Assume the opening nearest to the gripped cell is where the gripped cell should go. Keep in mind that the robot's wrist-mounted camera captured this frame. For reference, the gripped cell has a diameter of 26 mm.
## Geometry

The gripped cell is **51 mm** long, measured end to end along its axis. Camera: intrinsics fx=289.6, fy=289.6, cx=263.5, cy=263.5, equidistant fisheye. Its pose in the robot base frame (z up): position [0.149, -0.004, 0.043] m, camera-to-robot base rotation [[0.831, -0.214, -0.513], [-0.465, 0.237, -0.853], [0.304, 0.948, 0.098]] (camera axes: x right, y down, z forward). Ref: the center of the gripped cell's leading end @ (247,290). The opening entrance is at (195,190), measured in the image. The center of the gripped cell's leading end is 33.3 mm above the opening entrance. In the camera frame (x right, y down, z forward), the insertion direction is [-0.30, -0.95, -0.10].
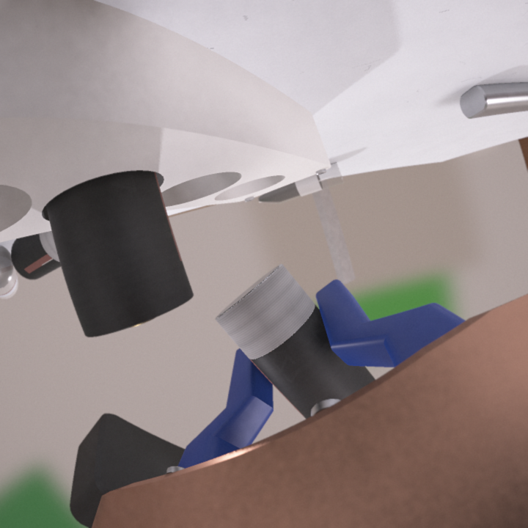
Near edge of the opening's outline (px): (190,179)
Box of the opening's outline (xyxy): [149, 171, 241, 207]
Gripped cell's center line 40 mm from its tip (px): (327,384)
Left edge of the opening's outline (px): (151,206)
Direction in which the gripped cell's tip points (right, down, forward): [-0.64, -0.77, -0.01]
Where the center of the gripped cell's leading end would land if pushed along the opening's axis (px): (213,184)
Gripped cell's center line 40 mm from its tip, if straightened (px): (285,399)
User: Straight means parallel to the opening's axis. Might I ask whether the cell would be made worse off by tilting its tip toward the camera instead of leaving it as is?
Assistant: No
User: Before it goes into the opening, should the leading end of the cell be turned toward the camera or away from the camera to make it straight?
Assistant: toward
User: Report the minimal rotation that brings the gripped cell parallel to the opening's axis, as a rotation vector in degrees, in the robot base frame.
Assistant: [-7, -21, 0]
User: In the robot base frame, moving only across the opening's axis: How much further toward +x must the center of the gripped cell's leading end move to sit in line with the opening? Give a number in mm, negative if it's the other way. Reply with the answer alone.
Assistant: -5
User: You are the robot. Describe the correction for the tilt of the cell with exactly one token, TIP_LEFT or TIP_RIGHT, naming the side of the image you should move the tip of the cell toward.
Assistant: TIP_RIGHT
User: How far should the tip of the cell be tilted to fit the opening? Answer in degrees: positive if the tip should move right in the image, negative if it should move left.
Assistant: +21°
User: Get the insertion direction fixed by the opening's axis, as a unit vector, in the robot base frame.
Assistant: [0.00, 0.00, -1.00]
